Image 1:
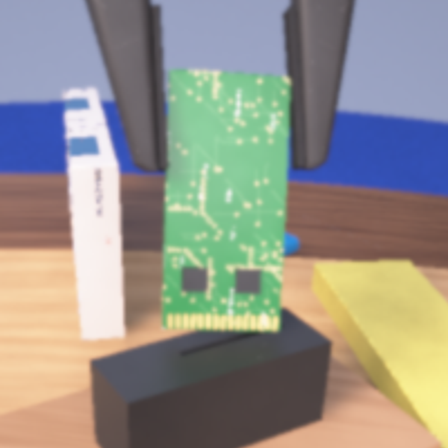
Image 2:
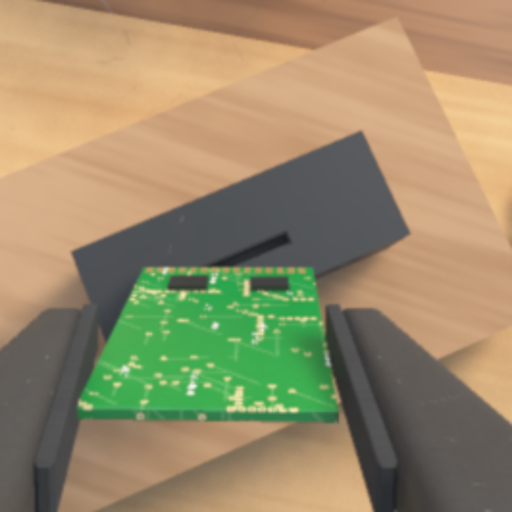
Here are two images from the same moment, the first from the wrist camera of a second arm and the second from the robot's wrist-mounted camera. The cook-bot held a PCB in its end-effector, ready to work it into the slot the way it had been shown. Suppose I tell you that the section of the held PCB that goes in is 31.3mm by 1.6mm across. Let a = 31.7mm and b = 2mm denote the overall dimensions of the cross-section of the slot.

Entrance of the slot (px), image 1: (232,338)
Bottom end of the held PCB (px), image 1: (221,329)
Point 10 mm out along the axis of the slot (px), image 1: (234,305)
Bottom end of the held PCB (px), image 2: (228,271)
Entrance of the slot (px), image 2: (211,270)
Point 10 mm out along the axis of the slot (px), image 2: (211,265)
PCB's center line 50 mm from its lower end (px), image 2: (214,363)
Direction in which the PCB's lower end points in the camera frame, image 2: [0.06, -0.10, 0.99]
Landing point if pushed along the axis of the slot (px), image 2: (227,272)
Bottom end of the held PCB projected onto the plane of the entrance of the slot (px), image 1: (220,338)

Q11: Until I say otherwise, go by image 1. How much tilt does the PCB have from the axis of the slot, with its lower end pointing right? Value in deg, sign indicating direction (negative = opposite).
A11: 0

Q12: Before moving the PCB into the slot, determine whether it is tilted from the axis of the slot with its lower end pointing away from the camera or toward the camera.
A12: Toward

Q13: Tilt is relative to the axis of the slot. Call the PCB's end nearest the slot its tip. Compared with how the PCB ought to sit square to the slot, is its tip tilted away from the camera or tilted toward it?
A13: Toward it

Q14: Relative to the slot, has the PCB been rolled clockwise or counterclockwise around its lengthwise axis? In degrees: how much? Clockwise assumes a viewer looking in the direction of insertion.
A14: Clockwise, 23 deg

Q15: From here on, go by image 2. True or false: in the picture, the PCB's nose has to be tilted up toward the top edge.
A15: False

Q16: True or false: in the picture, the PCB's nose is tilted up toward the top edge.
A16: True
